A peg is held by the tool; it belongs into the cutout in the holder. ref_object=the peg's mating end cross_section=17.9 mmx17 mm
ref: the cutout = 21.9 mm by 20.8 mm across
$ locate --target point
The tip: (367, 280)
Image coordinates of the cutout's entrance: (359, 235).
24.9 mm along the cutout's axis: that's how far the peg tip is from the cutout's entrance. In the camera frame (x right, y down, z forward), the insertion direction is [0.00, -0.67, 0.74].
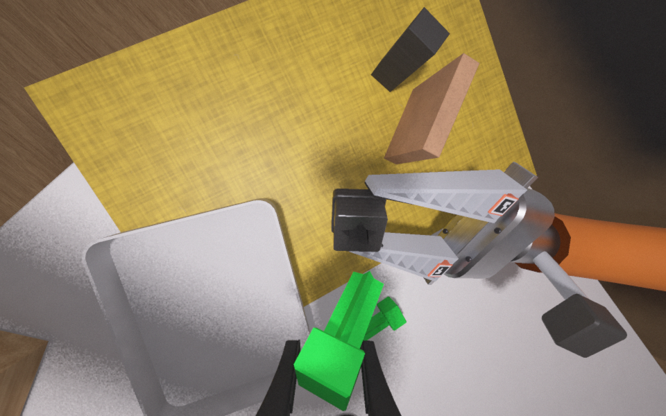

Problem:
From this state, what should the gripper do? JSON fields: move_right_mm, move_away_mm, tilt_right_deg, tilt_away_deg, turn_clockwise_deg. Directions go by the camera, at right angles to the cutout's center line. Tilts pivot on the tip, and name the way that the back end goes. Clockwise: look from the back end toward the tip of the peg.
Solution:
{"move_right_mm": -2.4, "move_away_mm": -10.5, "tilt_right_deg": 25, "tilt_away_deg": 4, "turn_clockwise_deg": 1}
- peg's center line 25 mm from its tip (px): (350, 320)
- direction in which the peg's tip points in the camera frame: [0.43, -0.60, 0.68]
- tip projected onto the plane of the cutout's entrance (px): (364, 246)
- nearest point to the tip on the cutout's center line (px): (362, 269)
